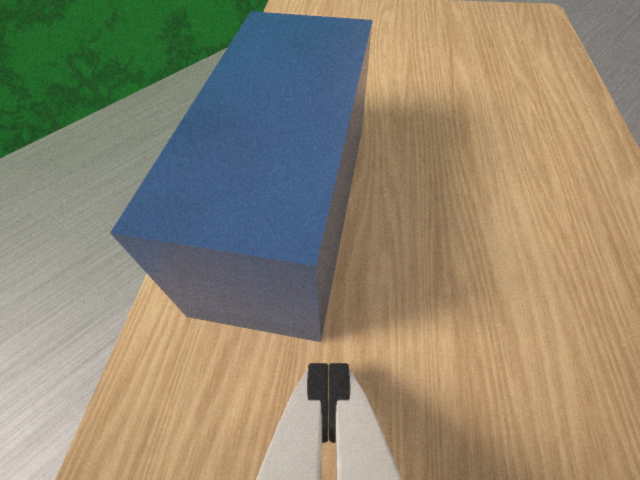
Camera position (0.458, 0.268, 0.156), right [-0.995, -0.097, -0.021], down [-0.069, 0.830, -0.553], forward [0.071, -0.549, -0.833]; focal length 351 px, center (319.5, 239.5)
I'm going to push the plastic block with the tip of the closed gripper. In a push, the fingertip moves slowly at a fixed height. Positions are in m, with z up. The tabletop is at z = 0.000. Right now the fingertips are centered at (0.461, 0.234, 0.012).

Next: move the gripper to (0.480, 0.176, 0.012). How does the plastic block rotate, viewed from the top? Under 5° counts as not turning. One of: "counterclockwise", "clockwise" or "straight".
straight

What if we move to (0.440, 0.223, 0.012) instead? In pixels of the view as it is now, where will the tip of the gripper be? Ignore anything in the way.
(383, 347)
